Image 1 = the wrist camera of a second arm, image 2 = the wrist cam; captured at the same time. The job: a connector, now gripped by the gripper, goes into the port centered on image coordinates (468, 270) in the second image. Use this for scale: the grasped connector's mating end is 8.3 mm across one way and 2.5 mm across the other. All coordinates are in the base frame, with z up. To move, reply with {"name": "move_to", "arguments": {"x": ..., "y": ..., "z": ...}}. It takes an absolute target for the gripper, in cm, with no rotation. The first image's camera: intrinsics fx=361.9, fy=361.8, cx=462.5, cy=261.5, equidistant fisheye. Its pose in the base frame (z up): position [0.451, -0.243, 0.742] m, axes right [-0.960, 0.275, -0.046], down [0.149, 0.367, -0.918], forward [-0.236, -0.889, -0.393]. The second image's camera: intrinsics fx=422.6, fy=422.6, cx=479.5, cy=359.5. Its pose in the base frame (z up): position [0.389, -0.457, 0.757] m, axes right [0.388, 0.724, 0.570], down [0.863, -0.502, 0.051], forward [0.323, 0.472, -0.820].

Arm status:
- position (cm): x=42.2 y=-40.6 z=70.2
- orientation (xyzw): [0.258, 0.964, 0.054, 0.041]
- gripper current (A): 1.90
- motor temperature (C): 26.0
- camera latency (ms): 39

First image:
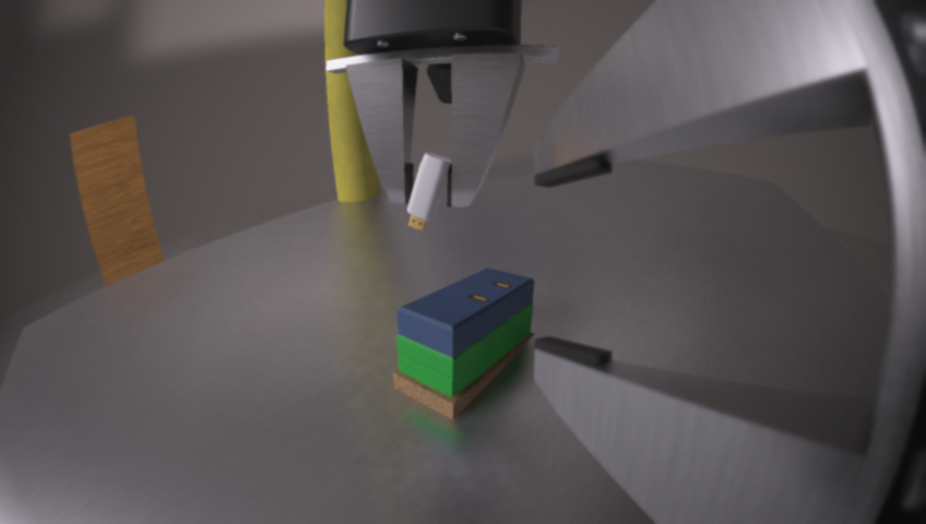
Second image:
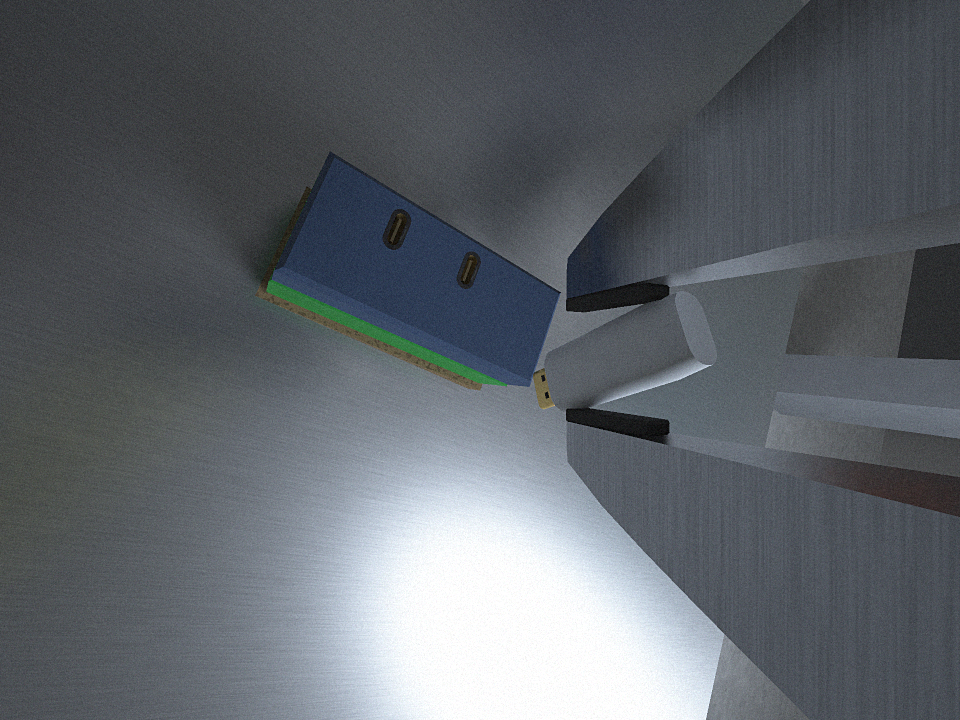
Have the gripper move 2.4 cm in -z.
{"name": "move_to", "arguments": {"x": 42.2, "y": -40.6, "z": 67.8}}
